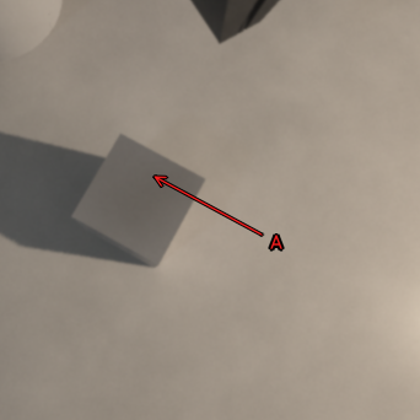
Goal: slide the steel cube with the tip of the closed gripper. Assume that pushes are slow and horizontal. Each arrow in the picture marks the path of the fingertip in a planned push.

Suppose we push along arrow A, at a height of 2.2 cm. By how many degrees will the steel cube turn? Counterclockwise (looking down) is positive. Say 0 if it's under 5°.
49
